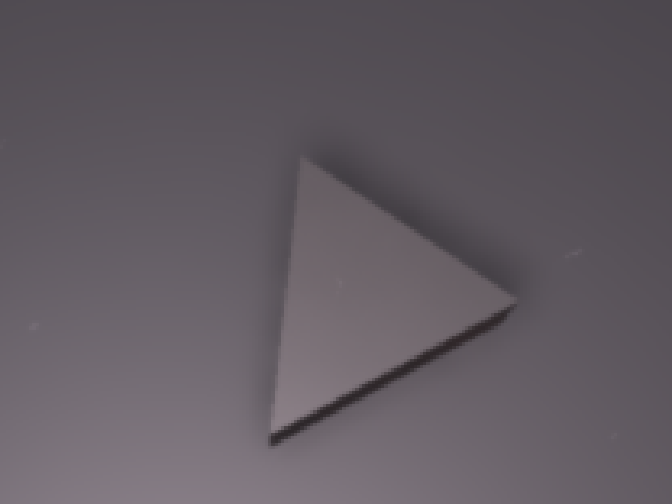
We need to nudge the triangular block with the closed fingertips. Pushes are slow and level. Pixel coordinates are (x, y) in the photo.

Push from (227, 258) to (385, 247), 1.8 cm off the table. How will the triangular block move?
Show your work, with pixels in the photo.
In the photo, it goes mostly right.
The center of mass is at (360, 308).
The push's line passes above the center of mass.
Pushing right, above the center of mass, turns it clockwise.
Answer: It slides, and turns clockwise by about 40° (seen from above).
